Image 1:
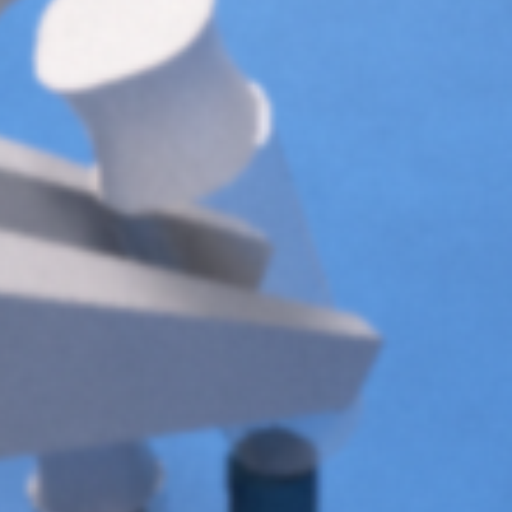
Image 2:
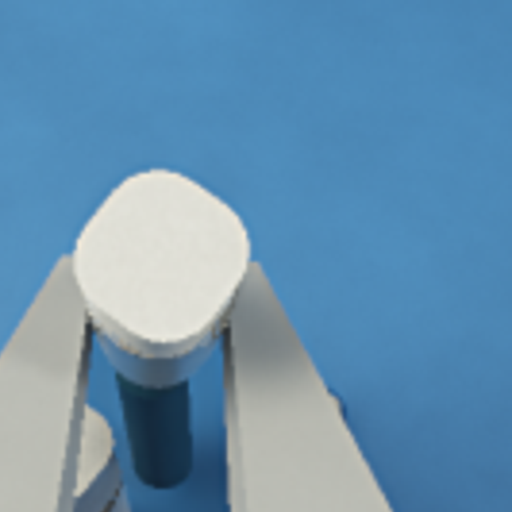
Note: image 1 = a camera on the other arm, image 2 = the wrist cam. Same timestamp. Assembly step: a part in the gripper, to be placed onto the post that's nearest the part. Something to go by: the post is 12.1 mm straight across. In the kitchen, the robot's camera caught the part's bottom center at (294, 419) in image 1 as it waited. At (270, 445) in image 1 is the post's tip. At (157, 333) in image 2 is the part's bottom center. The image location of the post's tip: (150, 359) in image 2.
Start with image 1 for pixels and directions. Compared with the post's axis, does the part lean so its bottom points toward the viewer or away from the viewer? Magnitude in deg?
14 degrees away
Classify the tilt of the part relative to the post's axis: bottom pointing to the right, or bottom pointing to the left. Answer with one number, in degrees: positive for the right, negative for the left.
15
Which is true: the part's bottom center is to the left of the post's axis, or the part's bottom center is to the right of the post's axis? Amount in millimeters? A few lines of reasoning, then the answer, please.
Bottom at (294, 419), post at (270, 445)
Gap along the axis ≈ 3.5 mm
Pushed straight on, it lands at (294, 442)
Its miss has a component of 23.9 px to the right
Scale that way ≈ 7.86 px/mm
Offset = 23.9 / 7.86 = 3.0 mm
Answer: 3.0 mm right
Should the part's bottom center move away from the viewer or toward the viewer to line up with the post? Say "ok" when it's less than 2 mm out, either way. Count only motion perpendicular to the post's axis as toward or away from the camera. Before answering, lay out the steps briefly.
Image 1: bottom at (294, 419), post at (270, 445)
Image 2: bottom at (157, 333), post at (150, 359)
Let g be the gap along the axis, d the offset away from image 1's camera, and s the offset to the right in image 1
s ≈ 3.0 mm
In image 1 it looks 3.1 mm out along the axis: 0.8 g + 0.59 d - 0.01 s = 3.1
In image 2 it looks 1.6 mm across the axis (right is positive): -0.77 d + 0.64 s = 1.6
Solving: g = 3.6 mm, d = 0.4 mm
Answer: ok
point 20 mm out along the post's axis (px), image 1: (266, 303)
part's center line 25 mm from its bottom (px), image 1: (233, 274)
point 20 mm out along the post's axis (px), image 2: (142, 296)
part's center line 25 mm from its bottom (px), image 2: (158, 306)
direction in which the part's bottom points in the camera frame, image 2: [-0.01, 0.32, 0.95]
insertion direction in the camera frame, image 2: [0.05, 0.62, 0.78]
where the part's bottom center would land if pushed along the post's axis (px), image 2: (158, 343)
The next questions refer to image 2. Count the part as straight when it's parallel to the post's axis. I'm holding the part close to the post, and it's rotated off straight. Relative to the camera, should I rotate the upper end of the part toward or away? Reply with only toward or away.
away
